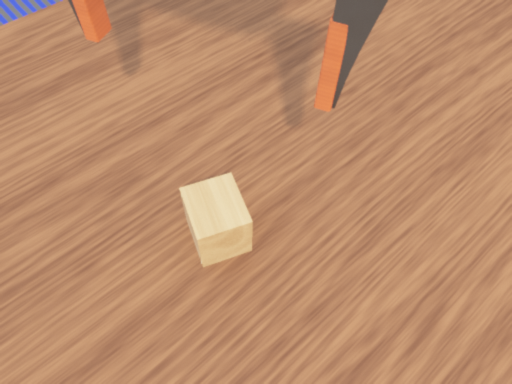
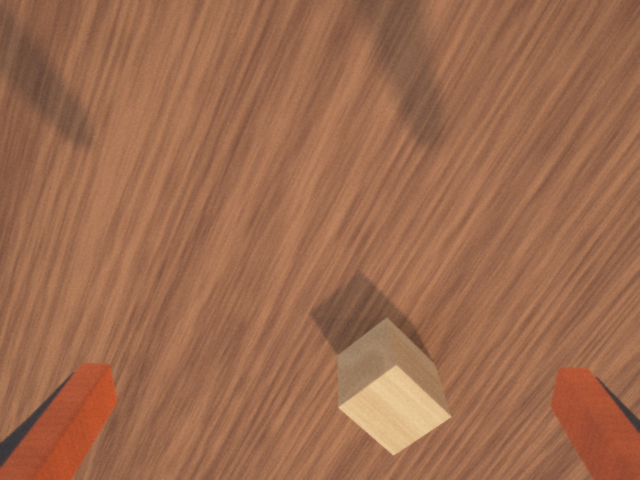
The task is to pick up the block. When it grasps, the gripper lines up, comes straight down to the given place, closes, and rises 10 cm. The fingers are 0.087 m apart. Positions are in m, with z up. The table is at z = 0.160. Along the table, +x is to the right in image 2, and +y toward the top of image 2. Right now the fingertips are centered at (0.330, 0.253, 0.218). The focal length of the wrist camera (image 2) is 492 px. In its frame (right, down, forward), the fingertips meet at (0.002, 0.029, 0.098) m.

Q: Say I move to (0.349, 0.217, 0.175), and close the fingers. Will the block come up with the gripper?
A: Yes.

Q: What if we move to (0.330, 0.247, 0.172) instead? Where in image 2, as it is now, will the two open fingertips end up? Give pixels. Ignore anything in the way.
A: (183, 296) and (482, 297)
